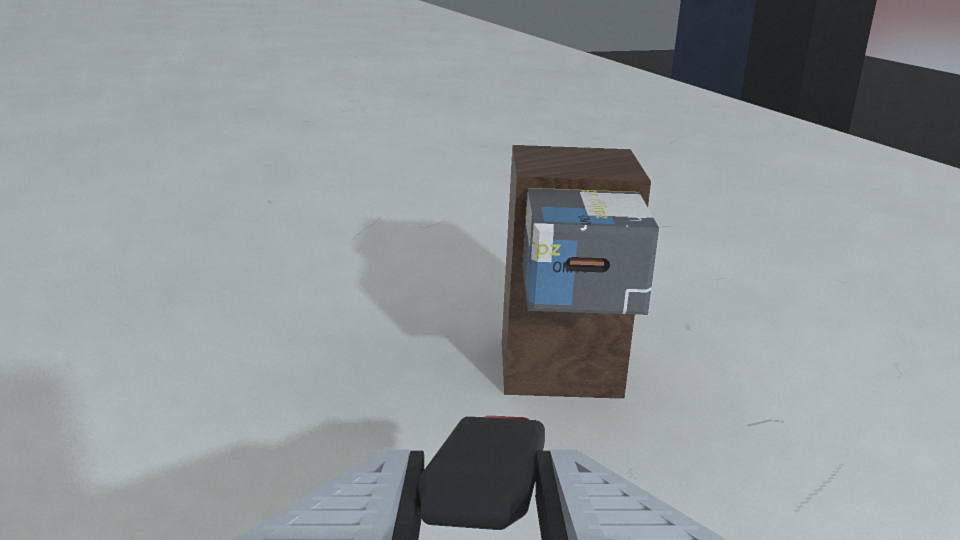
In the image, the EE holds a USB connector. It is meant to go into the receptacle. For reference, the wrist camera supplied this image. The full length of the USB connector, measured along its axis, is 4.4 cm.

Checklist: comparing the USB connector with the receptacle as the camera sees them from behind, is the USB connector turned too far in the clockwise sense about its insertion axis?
No

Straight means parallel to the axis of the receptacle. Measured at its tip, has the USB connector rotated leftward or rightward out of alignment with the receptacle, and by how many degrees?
Rightward, 4°

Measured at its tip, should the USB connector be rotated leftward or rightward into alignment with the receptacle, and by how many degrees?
Leftward, 4°

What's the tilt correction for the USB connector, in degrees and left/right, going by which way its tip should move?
4° left

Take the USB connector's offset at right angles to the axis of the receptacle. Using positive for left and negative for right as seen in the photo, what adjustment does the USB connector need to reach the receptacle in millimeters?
-18.9 mm

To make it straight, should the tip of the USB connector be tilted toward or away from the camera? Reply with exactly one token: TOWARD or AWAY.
TOWARD

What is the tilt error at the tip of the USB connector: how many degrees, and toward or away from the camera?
22° away from the camera

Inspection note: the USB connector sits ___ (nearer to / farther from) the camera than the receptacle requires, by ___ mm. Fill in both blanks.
Farther from, 10.9 mm
